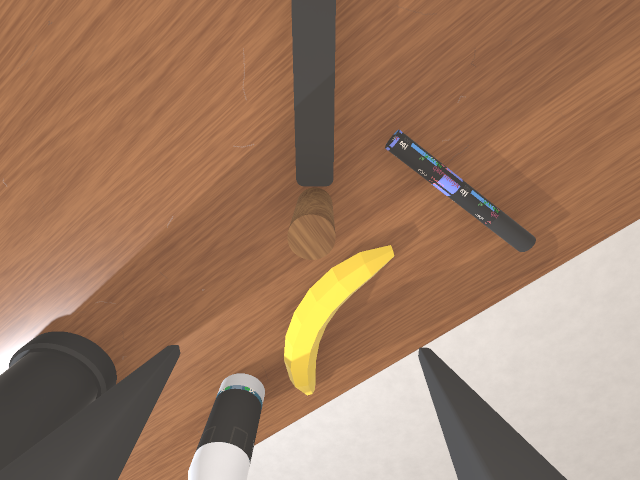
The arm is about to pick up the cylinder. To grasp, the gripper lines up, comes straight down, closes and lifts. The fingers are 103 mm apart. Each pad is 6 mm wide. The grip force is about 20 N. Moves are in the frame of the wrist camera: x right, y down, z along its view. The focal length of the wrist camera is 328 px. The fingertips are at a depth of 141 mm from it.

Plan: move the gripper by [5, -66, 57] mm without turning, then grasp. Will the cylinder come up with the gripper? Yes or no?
No

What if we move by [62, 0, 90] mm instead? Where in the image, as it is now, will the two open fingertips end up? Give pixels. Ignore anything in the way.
[321, 307] and [468, 308]

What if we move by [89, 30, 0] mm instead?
[386, 418] and [626, 421]

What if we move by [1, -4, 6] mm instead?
[187, 335] and [417, 337]

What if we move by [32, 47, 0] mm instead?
[253, 457] and [492, 460]

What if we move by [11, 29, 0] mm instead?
[205, 417] and [444, 420]

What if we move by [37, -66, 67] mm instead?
[282, 210] and [444, 211]

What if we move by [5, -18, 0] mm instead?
[190, 308] and [429, 310]

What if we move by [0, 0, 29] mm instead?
[203, 330] and [401, 332]
